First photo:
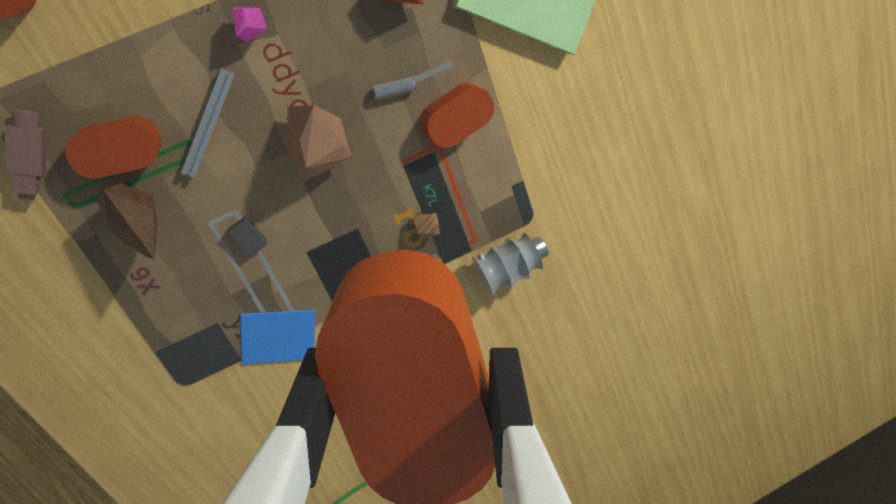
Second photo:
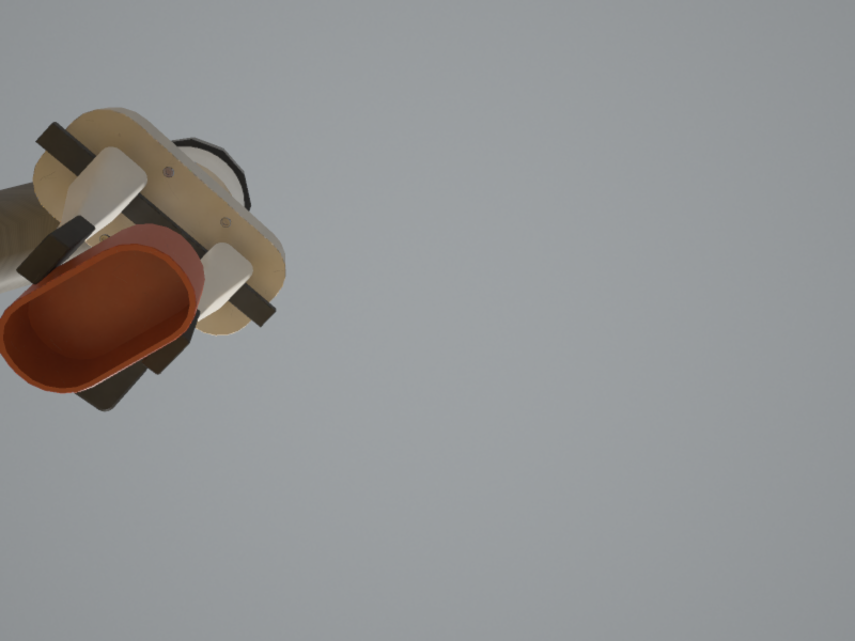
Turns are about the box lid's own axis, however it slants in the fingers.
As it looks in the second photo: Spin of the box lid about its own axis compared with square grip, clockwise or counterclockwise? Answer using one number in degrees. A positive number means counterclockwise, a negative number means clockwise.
-15.5
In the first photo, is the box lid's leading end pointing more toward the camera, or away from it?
Away
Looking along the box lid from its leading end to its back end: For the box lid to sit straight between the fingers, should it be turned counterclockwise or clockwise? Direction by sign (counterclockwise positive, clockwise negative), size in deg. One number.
+15.5
